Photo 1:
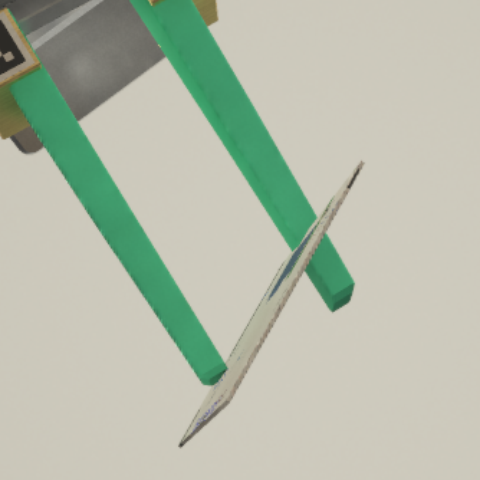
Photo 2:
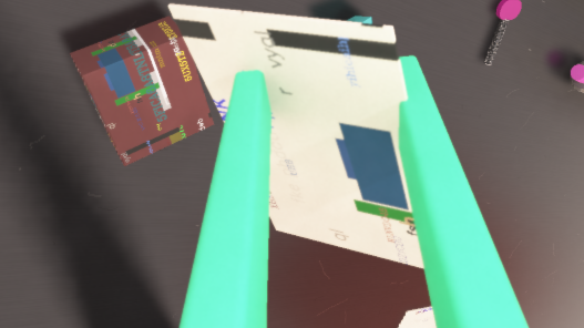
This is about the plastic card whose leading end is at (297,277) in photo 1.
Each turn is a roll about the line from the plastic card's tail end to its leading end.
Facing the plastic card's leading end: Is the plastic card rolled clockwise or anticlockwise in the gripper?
anticlockwise
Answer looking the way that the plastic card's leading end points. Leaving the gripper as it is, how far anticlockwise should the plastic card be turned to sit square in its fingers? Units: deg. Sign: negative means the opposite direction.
29
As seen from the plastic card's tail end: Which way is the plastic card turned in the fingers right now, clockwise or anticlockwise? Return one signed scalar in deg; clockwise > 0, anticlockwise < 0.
29
